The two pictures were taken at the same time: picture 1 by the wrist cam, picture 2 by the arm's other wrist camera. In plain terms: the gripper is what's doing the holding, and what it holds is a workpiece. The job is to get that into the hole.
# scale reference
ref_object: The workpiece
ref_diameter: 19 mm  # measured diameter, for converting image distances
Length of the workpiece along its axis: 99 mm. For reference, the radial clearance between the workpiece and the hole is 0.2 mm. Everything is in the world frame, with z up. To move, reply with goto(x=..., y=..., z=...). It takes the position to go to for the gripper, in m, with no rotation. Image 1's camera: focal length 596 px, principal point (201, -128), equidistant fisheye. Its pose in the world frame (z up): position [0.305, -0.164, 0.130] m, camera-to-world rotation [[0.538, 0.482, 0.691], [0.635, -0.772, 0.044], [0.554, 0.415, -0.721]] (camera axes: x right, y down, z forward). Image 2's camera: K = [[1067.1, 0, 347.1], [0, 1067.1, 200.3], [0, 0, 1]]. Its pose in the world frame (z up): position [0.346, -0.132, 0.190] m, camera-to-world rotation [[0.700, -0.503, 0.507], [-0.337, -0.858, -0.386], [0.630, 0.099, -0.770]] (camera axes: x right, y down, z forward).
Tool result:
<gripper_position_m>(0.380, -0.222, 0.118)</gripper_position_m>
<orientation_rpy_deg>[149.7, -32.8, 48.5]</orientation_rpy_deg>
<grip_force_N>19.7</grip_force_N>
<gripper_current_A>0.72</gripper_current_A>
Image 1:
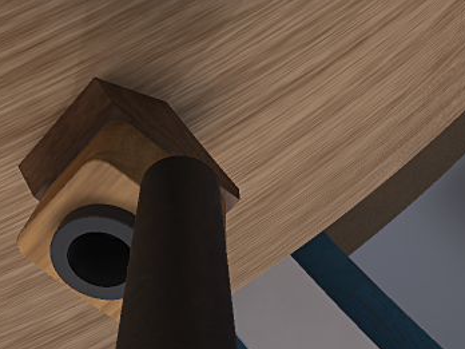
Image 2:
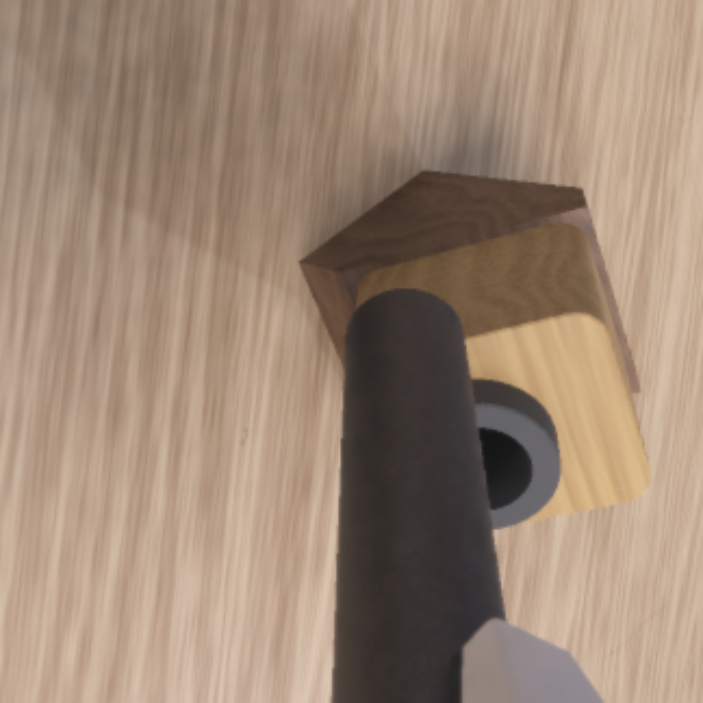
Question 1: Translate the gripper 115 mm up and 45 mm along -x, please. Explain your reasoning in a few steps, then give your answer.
Now at (0.380, -0.222, 0.118)
Move by (-0.045, 0.000, 0.115)
x: 0.380 - 0.045 = 0.335
y: -0.222 + 0.000 = -0.222
z: 0.118 + 0.115 = 0.233
Final answer: goto(x=0.335, y=-0.222, z=0.233)
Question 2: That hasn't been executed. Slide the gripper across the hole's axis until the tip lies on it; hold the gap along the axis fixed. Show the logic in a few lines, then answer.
Now at (0.380, -0.222, 0.118)
Move by (0.001, -0.037, 0.001)
x: 0.380 + 0.001 = 0.381
y: -0.222 - 0.037 = -0.259
z: 0.118 + 0.001 = 0.119
Final answer: goto(x=0.381, y=-0.259, z=0.119)
